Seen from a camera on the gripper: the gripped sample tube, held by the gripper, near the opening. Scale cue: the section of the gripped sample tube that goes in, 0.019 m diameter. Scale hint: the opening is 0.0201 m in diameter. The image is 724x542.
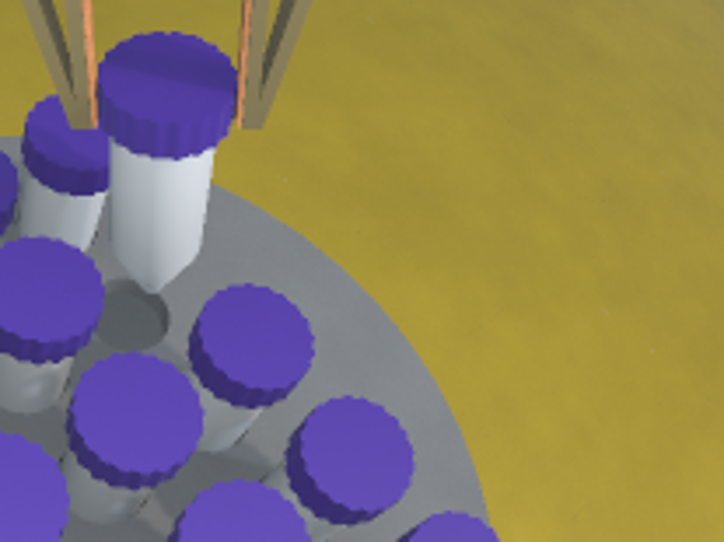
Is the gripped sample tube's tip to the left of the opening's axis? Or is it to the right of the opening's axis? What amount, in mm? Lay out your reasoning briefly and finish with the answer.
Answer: Bottom at (151, 284), opening at (128, 314)
Gap along the axis ≈ 13.3 mm
Pushed straight in, it lands at (138, 315)
Its miss has a component of 9.9 px right
Scale that way ≈ 4.27 px/mm
Offset = 9.9 / 4.27 = 2.3 mm
Answer: Right, 2.3 mm
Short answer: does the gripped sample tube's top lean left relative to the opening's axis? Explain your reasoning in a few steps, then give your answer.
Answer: Bottom at (151, 284)
50 mm back along its center line: (164, 122)
If it were straight, that would be at (216, 130)
The difference has a component of 50.5 px left
At about 5.66 px/mm, that's 50.5 / 5.66 = 8.9 mm
Its top leans asin(8.9 / 50) = 10° that way, so its bottom points right
Answer: Yes
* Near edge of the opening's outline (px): (114, 347)
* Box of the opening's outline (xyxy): [86, 278, 169, 351]
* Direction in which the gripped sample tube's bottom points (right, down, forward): [-0.06, 0.61, 0.79]
